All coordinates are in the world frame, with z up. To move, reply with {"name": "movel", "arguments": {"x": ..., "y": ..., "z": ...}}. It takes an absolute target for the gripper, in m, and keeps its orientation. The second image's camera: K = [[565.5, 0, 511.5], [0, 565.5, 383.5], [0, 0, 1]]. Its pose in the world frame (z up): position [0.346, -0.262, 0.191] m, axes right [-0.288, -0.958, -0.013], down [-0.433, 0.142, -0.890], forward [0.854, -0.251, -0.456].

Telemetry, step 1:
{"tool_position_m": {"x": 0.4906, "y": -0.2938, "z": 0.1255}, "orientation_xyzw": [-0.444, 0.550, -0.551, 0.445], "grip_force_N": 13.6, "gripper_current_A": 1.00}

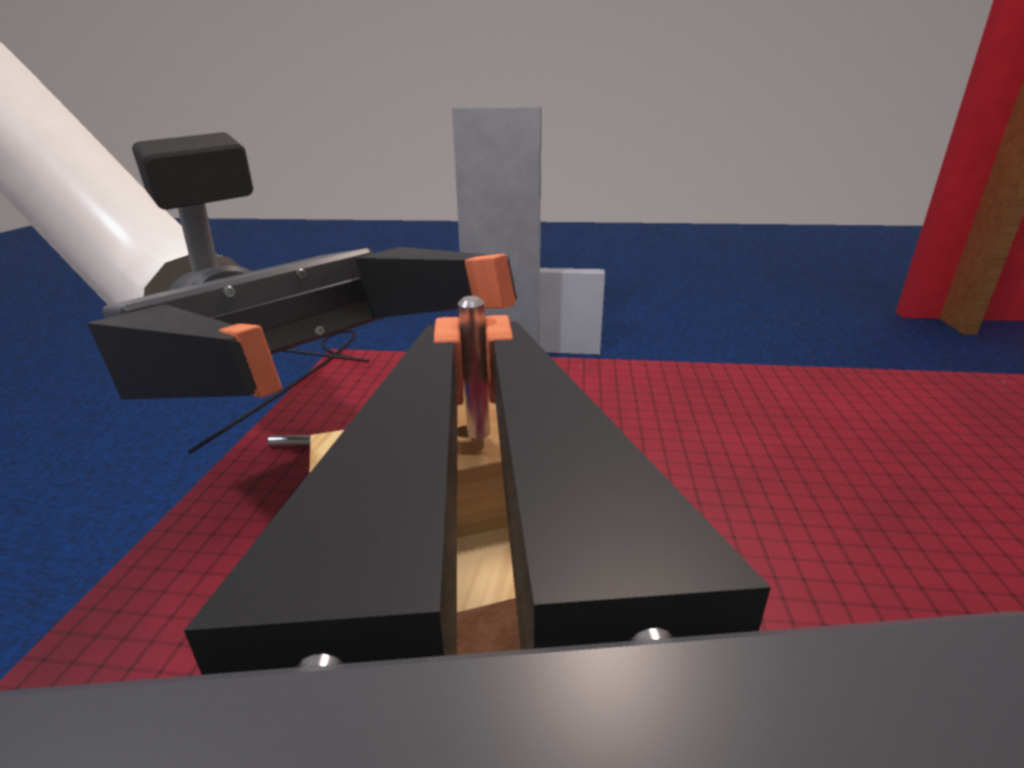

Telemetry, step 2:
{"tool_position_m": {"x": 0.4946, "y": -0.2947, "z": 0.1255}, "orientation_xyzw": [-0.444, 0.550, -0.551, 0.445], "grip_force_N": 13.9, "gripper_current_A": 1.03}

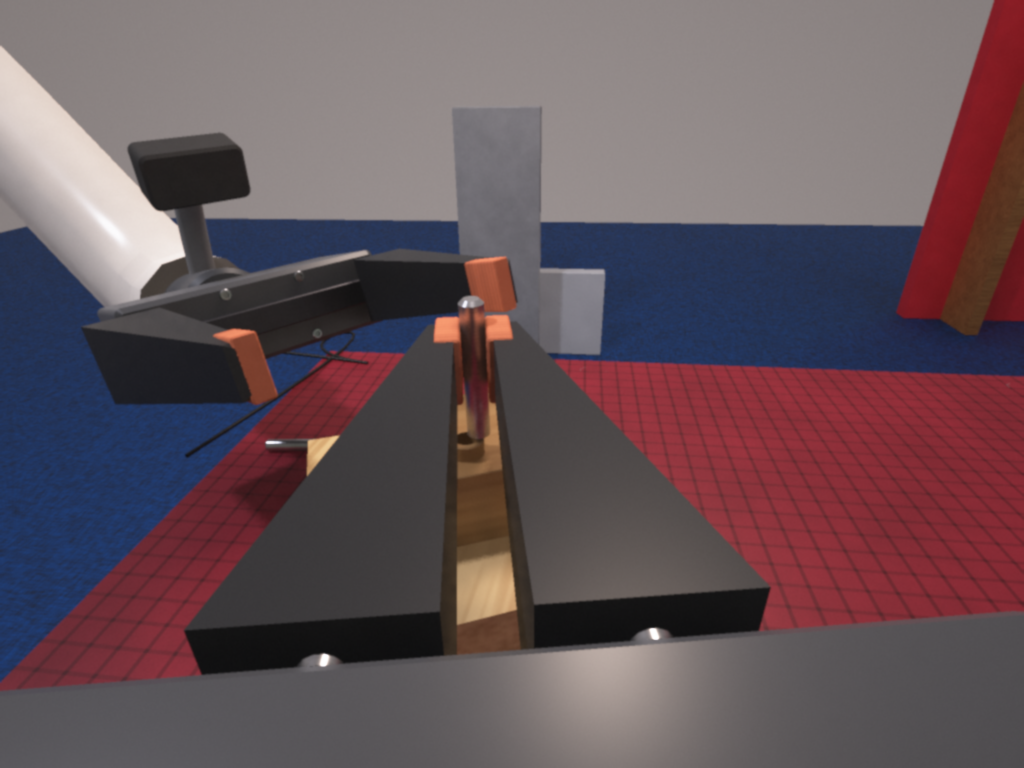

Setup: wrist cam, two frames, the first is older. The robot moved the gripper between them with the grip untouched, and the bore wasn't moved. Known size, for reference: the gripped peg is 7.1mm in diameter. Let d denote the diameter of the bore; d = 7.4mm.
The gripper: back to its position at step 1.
{"name": "movel", "arguments": {"x": 0.4906, "y": -0.2938, "z": 0.1255}}
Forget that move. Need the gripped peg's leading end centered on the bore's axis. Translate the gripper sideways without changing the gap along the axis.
{"name": "movel", "arguments": {"x": 0.4948, "y": -0.2906, "z": 0.1255}}
